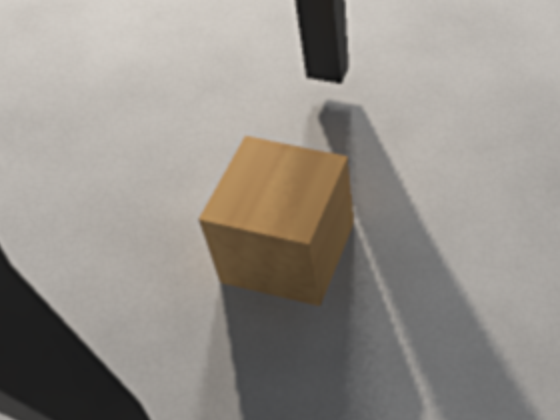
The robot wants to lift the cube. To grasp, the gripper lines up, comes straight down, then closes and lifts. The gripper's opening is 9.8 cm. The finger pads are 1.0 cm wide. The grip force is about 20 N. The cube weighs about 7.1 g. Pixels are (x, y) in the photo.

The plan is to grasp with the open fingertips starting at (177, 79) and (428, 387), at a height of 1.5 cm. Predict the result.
It's held firmly, and lifts cleanly.
